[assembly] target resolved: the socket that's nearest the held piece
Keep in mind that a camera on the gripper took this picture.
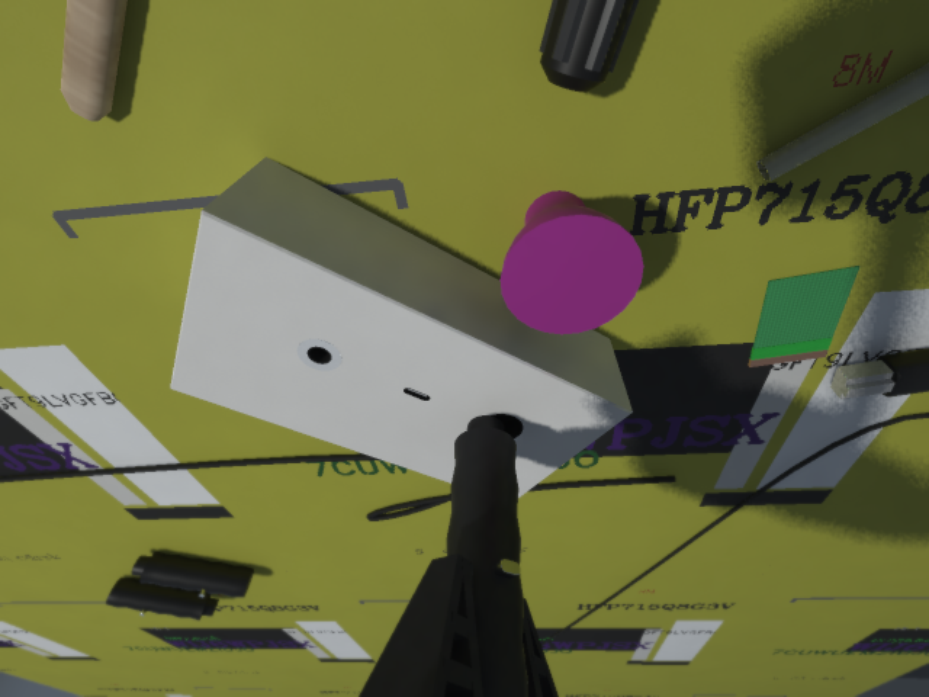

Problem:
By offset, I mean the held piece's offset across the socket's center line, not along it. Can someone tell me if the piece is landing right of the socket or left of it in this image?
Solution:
It's landing left of it.

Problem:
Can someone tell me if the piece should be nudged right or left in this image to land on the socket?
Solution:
It should be nudged right.
